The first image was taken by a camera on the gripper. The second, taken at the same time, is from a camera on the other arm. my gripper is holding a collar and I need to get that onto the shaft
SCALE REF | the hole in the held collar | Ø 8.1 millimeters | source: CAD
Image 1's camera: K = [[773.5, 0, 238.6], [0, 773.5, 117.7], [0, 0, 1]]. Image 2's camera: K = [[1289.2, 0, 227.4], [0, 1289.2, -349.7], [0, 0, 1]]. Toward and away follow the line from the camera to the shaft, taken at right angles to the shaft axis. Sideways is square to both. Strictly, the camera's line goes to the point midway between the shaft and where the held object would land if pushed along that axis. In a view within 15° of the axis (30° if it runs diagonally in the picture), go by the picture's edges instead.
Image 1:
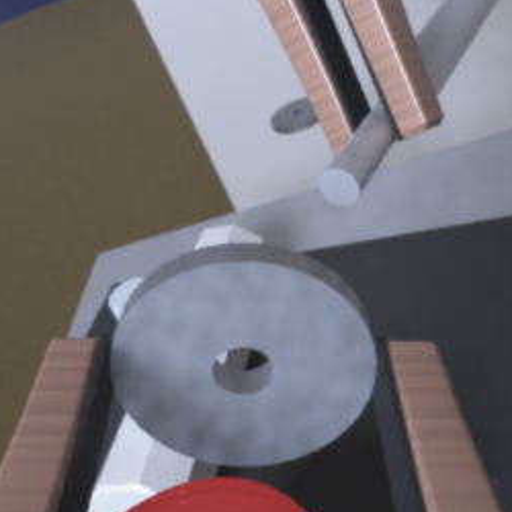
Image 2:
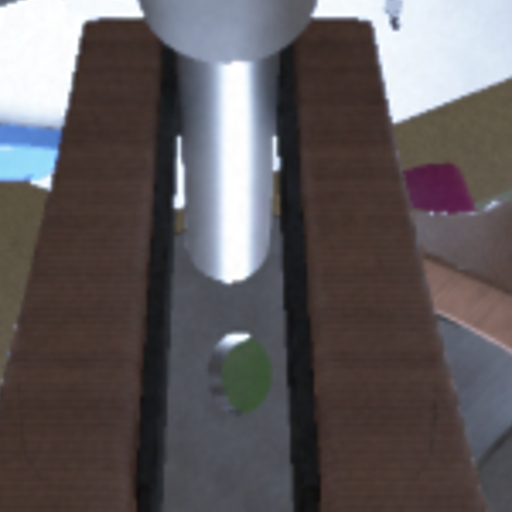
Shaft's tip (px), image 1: [339, 187]
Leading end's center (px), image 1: [243, 348]
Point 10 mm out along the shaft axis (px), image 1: [318, 215]
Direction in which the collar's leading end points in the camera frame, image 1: [0.01, -0.42, 0.91]
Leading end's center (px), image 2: [239, 373]
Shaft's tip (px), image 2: [227, 237]
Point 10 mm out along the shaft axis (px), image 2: [227, 278]
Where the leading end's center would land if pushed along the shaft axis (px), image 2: [242, 218]
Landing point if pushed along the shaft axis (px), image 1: [349, 192]
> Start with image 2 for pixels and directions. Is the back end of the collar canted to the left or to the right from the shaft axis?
Right
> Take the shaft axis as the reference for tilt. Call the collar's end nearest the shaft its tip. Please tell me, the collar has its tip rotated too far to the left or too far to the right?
Too far to the left.
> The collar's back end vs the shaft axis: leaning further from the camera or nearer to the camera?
Further
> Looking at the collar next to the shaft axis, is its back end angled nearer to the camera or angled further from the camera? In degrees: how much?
14 degrees further
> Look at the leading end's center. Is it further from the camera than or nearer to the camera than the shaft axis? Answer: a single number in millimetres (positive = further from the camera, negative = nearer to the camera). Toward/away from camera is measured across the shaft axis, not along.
1.7
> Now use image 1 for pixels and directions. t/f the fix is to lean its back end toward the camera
false
